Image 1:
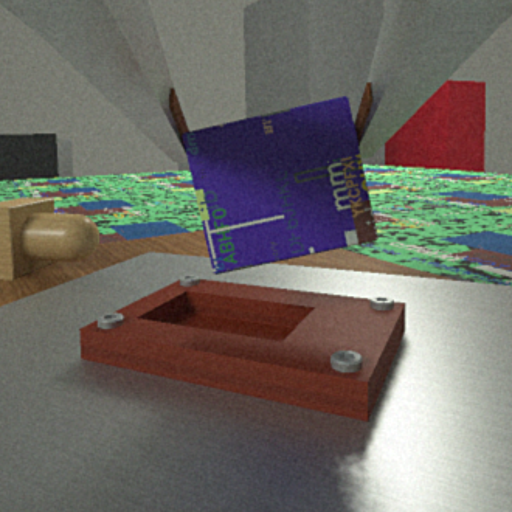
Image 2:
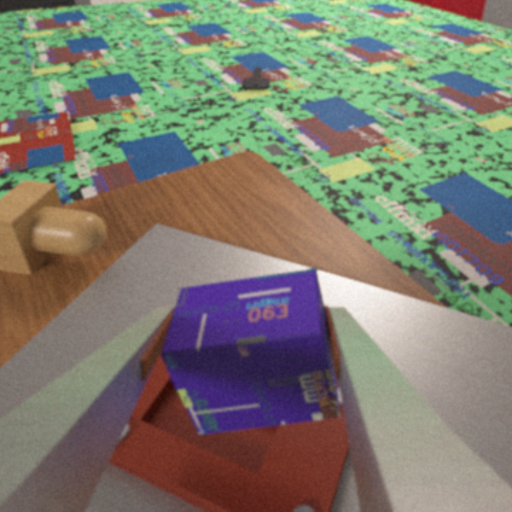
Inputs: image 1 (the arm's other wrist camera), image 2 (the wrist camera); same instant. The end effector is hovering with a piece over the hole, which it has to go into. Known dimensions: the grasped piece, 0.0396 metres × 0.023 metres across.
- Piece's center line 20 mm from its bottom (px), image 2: [256, 344]
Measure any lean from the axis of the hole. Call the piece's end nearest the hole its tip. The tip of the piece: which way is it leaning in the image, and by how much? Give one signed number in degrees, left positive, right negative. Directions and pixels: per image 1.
-11°
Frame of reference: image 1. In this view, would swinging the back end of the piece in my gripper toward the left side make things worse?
Yes
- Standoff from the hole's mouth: 0.0186 m
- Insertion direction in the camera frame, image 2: [-0.02, 0.85, 0.52]
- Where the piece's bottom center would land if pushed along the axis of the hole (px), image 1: [295, 319]
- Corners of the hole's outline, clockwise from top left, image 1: [135, 318], [186, 290], [315, 307], [282, 342]
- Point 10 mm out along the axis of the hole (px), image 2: [214, 390]
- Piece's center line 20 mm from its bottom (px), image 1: [276, 173]
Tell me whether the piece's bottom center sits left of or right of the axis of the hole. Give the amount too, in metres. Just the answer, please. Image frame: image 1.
0.0180 m right
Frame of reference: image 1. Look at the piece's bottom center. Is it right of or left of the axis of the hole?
Right
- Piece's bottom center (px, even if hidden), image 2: [271, 389]
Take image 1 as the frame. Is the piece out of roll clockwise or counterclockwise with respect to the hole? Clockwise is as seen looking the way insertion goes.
Counterclockwise
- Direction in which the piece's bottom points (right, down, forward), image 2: [0.18, 0.85, 0.49]
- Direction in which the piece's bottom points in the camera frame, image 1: [0.22, 0.98, 0.03]
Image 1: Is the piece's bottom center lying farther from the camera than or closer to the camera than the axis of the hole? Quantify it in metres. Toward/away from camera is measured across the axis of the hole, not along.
0.0059 m closer
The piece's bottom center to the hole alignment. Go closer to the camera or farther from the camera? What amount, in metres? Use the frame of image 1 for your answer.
0.0059 m farther
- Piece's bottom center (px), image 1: [293, 248]
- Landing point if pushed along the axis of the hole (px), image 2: [272, 424]
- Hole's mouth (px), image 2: [217, 408]
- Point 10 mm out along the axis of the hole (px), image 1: [226, 276]
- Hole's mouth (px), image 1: [227, 312]
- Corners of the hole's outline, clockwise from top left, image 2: [184, 356], [291, 397], [257, 473], [139, 419]
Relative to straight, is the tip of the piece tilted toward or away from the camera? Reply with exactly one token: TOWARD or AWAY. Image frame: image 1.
TOWARD
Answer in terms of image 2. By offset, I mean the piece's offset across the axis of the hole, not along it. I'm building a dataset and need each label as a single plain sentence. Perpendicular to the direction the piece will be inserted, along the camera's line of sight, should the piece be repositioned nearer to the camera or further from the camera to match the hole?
It should be repositioned further from the camera.
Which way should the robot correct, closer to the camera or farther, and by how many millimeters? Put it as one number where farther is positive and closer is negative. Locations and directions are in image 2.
+8.1 mm
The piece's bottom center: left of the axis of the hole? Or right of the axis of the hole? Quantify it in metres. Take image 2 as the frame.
0.0170 m right
